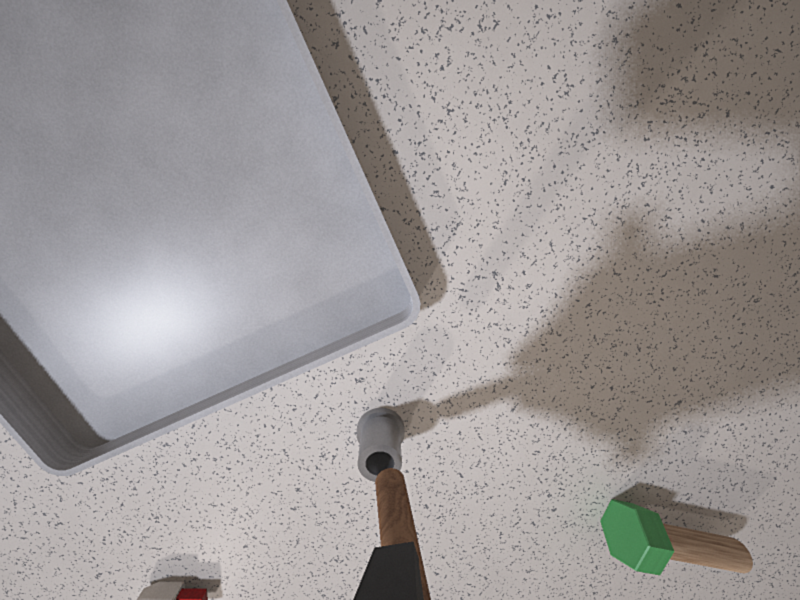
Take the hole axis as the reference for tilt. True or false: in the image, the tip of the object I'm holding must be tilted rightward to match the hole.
True
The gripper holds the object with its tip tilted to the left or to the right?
The tip is tilted to the left.
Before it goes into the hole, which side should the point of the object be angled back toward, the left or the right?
It should be angled back toward the right.
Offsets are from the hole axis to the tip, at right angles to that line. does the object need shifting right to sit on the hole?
no
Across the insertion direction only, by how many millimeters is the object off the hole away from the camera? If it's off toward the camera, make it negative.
-1 mm
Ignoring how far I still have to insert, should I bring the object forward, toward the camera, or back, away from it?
I should bring it back.
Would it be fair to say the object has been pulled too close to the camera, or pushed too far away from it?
pulled
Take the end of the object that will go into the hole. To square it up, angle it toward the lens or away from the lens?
Toward the lens
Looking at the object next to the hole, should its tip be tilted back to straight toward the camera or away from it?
Its tip should be tilted back toward the camera.
